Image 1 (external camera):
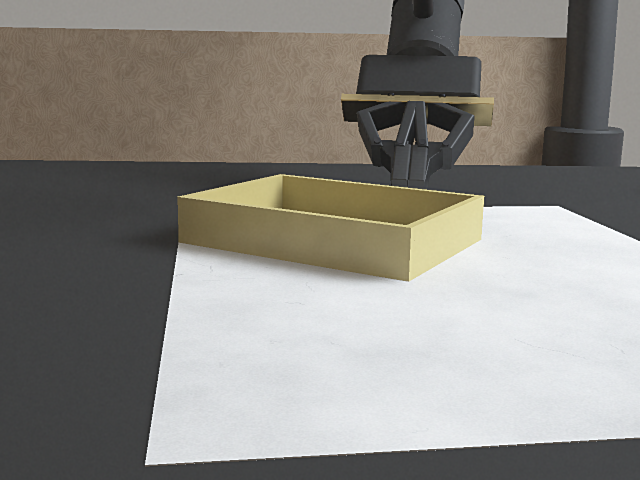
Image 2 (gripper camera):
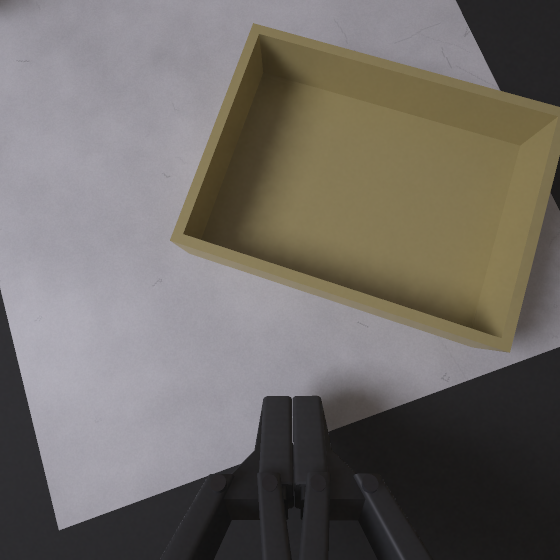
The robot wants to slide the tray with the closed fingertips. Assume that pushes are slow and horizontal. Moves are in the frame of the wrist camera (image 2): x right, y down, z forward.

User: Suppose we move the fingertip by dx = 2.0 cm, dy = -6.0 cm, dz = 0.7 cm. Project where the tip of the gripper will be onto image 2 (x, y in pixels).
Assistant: (341, 255)

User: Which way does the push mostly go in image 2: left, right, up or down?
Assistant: up

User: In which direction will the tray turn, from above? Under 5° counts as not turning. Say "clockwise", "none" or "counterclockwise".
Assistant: none
